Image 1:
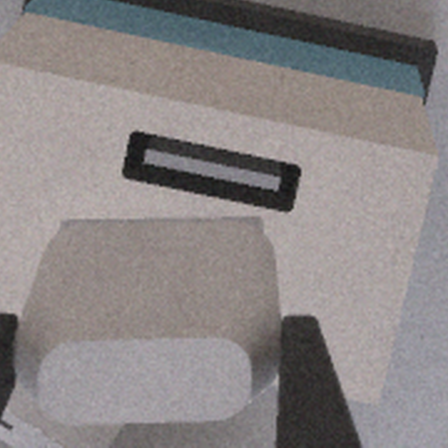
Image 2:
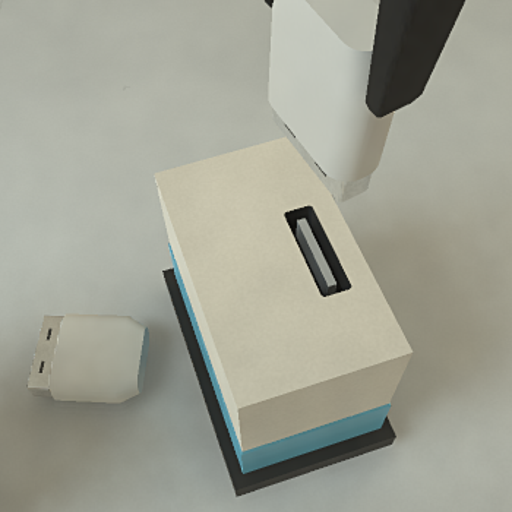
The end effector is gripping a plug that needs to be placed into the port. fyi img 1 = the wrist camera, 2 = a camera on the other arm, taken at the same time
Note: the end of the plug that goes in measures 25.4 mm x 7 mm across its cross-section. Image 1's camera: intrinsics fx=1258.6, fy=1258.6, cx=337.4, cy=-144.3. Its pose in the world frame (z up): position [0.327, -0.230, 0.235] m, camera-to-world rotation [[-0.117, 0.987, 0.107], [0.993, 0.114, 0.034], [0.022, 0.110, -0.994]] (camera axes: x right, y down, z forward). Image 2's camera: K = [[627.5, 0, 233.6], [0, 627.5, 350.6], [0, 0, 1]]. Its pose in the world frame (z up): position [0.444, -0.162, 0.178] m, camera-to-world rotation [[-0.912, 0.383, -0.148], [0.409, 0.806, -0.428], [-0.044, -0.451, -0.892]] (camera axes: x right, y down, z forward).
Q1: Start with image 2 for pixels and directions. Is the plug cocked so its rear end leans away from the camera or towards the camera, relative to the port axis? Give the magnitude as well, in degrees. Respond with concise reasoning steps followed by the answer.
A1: Leading end at (318, 152)
30 mm back along its center line: (339, 21)
If it were straight, that would be at (332, 14)
The difference has a component of 6.4 px towards the camera
At about 4.15 px/mm, that's 6.4 / 4.15 = 1.5 mm
Its rear end leans asin(1.5 / 30) = 3° that way, so its leading end points away from the camera
Final answer: 3 degrees towards

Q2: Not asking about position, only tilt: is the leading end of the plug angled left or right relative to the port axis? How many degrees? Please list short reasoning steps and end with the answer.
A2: Leading end at (318, 152)
30 mm back along its center line: (339, 21)
If it were straight, that would be at (332, 14)
The difference has a component of 7.7 px right
At about 6.37 px/mm, that's 7.7 / 6.37 = 1.2 mm
Its rear end leans asin(1.2 / 30) = 2° that way, so its leading end points left
Final answer: 2 degrees left

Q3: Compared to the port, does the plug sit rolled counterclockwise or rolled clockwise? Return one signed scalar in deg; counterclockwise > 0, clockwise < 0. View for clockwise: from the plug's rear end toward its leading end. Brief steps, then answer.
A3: Across its leading end, its midline runs from (303, 159) to (332, 145)
Matched to the port, that would run from (302, 157) to (334, 148)
So it's rolled about 12° counterclockwise
Final answer: +12

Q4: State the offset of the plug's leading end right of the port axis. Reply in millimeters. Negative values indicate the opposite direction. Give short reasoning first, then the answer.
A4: Leading end at (318, 152), port at (316, 249)
Gap along the axis ≈ 27.3 mm
Pushed straight in, it lands at (309, 236)
Its miss has a component of 8.3 px left
Scale that way ≈ 4.22 px/mm
Offset = 8.3 / 4.22 = 2.0 mm
Final answer: -2.0

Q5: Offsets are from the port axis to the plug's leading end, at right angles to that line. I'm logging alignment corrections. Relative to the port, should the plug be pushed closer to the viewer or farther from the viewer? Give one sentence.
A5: It should be pushed closer to the viewer.

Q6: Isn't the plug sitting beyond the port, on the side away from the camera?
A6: Yes
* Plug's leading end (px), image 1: (162, 243)
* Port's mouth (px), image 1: (211, 171)
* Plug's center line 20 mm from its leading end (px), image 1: (153, 319)
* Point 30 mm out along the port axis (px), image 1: (193, 258)
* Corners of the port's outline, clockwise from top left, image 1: (130, 129), (303, 165), (292, 213), (120, 177)
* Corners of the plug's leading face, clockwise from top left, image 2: (270, 117), (299, 104), (368, 190), (339, 204)
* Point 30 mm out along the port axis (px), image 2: (327, 157)
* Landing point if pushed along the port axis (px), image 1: (184, 167)

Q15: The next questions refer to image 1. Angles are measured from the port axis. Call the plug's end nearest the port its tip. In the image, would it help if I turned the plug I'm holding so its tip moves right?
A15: Yes

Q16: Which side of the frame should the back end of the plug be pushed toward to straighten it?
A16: Left
